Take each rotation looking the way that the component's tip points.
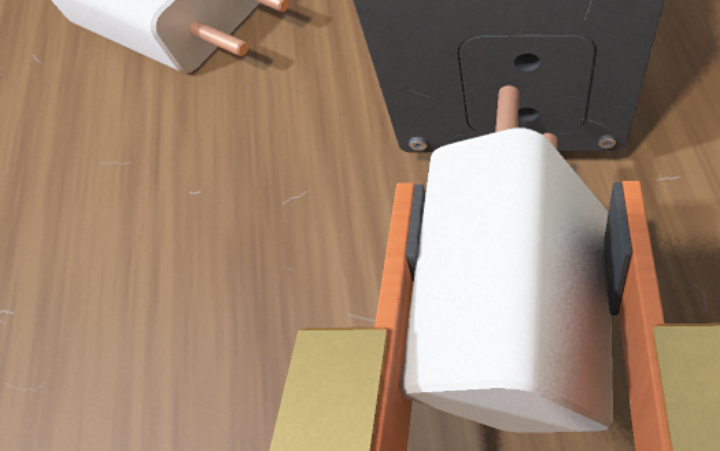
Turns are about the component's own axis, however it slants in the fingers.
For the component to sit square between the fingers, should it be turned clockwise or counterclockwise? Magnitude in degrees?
clockwise, 27°

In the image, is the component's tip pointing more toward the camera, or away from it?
away

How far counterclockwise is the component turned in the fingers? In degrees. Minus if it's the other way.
27
